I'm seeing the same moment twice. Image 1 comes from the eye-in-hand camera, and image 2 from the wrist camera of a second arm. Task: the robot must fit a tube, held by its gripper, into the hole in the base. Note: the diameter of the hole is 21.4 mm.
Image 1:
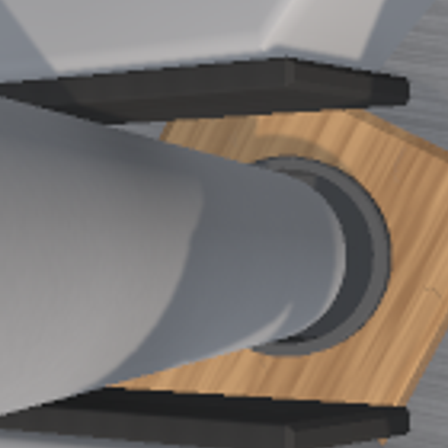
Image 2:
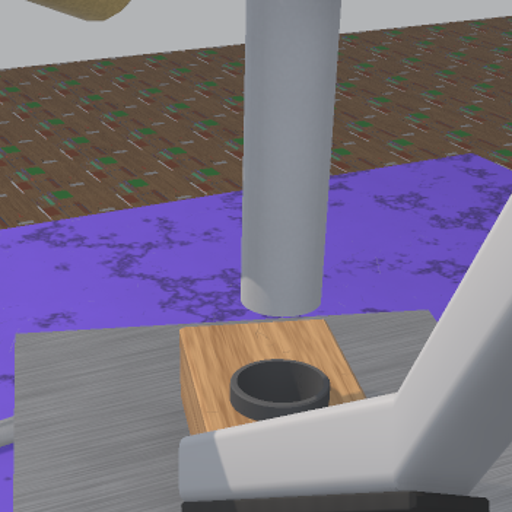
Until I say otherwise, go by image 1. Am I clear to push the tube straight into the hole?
Not yet. Move the tube 1.0 mm left. Then push it straight in.
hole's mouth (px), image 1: (284, 256)
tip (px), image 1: (259, 256)
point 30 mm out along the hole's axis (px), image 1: (235, 256)
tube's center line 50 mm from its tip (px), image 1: (144, 256)
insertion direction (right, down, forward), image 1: [0.34, 0.00, 0.94]
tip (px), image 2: (280, 299)
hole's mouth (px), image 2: (280, 381)
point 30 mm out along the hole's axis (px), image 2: (285, 263)
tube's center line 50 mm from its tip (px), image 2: (290, 67)
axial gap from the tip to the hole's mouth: 21.5 mm
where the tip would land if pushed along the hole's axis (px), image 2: (277, 382)
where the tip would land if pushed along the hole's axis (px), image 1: (292, 256)
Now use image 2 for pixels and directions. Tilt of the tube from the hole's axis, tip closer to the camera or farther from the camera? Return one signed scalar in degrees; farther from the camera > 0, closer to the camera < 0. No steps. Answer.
0.0
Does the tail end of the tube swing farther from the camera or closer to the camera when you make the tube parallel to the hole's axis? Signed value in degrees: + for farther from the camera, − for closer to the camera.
0.0
